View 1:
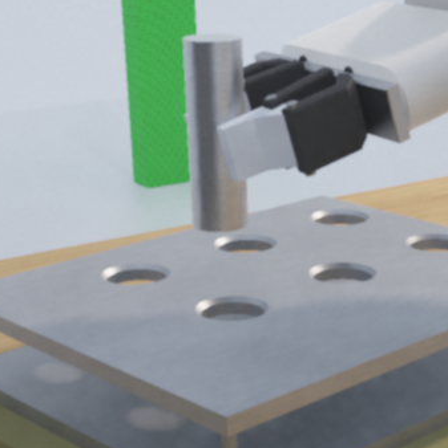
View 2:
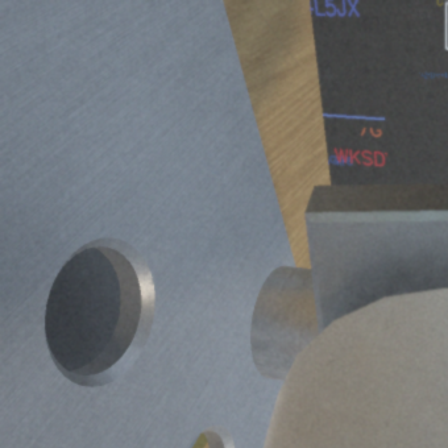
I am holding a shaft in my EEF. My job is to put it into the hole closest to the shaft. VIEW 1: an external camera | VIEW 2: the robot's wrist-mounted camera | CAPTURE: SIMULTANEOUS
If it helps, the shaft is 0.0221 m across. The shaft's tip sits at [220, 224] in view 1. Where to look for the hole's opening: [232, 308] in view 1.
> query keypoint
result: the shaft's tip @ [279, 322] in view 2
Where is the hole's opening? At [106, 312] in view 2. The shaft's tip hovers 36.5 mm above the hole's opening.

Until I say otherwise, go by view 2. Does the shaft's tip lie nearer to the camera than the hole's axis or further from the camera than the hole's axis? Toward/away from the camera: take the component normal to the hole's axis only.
further

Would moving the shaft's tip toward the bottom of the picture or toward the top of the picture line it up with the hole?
down

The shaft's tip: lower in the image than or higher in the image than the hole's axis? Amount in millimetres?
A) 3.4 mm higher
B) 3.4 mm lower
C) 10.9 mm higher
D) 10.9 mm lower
A

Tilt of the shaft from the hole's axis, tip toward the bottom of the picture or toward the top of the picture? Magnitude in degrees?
0 degrees
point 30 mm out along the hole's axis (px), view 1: [229, 238]
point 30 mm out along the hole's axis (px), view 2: [238, 333]
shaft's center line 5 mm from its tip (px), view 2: [303, 325]
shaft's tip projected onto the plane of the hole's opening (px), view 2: [119, 297]
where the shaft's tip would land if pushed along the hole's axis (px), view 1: [223, 310]

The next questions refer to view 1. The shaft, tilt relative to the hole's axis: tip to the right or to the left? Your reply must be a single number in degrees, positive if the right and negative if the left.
0

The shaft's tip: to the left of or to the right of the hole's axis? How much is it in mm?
3.5 mm left

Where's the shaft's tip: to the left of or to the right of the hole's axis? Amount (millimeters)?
3.5 mm left

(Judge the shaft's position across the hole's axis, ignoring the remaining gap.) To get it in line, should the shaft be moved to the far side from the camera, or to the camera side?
To the far side from the camera, 2.9 mm.
